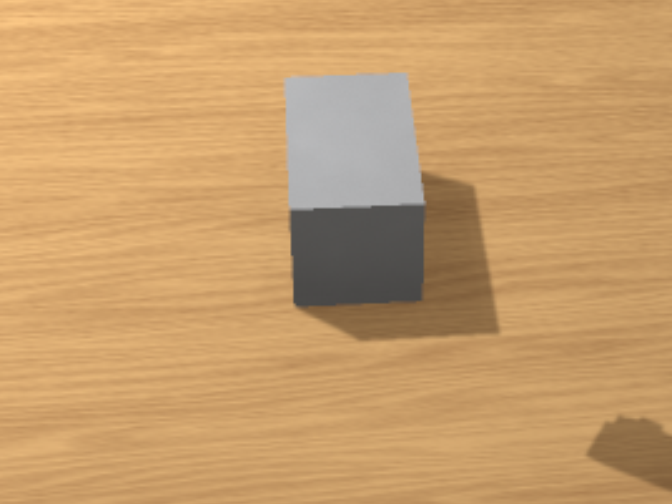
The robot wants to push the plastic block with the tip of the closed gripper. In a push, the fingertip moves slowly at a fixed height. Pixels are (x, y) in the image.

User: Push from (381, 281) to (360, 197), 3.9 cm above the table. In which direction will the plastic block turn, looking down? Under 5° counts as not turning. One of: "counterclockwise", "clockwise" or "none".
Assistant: none
